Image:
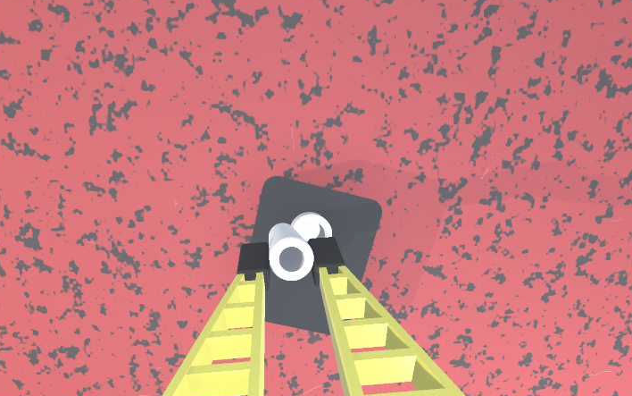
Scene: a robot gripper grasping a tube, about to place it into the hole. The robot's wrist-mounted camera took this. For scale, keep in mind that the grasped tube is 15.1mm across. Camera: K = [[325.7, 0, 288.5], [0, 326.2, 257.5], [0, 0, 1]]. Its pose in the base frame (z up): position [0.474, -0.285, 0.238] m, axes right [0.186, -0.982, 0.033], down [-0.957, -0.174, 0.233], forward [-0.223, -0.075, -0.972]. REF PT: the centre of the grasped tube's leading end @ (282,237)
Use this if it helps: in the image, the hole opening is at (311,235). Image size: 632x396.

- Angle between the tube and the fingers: 20°
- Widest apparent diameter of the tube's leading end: 29 px
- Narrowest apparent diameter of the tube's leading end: 28 px
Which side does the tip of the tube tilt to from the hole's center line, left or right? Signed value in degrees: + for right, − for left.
-2
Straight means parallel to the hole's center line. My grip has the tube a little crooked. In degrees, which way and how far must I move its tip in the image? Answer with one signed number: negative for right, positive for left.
-2°
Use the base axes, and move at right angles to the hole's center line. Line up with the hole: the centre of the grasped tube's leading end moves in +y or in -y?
-y
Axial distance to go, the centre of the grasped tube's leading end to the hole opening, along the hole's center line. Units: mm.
Unclear from nearly end-on: probably 0 to 16 mm. A side view would help.
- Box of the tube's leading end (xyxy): [268, 223, 297, 251]
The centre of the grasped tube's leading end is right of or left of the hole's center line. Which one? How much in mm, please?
Left, 16 mm
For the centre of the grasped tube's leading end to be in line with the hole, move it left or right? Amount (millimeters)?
Right, 16 mm
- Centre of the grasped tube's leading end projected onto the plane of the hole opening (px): (282,234)
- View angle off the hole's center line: 11°
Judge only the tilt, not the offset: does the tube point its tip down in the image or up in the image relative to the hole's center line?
Down
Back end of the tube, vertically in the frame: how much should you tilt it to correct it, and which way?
3°, down
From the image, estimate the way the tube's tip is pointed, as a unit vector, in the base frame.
[-0.06, 0.02, -1.00]
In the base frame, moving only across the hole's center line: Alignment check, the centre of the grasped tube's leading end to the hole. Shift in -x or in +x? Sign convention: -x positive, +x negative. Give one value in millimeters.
-2
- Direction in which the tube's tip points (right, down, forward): [-0.07, -0.18, 0.98]
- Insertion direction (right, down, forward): [-0.03, -0.23, 0.97]
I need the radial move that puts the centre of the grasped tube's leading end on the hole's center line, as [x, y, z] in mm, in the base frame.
[2.5, -15.7, 0.0]
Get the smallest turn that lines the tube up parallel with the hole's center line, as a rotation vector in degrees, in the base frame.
[-1, -3, 0]
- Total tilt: 4°
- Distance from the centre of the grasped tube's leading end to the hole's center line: 16 mm
